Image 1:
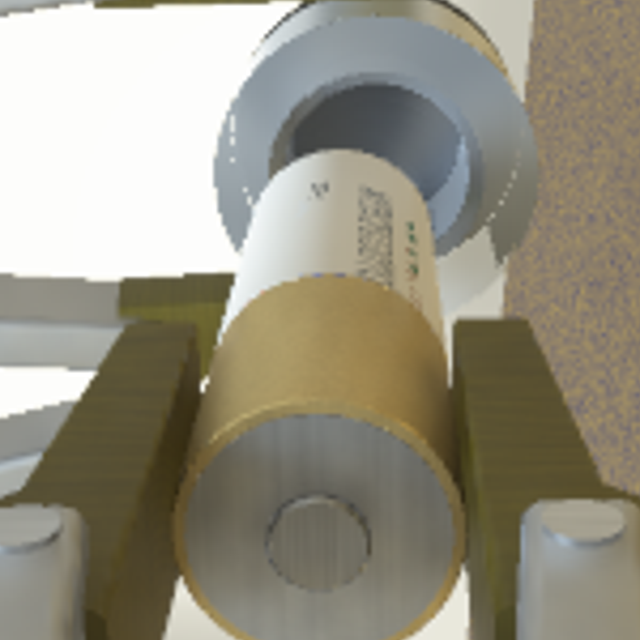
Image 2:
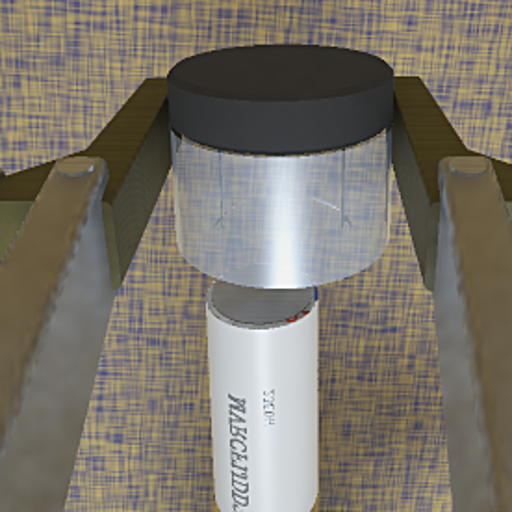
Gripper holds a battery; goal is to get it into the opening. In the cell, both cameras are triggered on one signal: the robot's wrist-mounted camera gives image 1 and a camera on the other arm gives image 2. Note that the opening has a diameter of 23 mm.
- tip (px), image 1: [341, 236]
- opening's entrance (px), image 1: [375, 178]
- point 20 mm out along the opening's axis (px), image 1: [376, 227]
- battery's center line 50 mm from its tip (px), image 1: [327, 417]
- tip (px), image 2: [262, 291]
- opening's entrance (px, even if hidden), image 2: [283, 228]
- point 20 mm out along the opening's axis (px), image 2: [284, 321]
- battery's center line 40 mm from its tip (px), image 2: [266, 469]
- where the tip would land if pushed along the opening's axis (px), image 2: [260, 239]
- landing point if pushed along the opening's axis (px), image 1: [343, 210]
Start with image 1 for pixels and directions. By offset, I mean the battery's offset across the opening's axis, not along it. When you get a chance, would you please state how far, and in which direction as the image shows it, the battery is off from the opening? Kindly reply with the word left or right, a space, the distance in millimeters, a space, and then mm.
left 4 mm
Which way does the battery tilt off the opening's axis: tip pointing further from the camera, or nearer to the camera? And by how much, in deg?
0.0°
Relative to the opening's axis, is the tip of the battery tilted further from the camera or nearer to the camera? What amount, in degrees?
0.0°
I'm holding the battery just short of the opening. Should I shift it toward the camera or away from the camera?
I should shift it toward the camera.
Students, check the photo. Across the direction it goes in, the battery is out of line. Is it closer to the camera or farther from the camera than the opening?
Farther
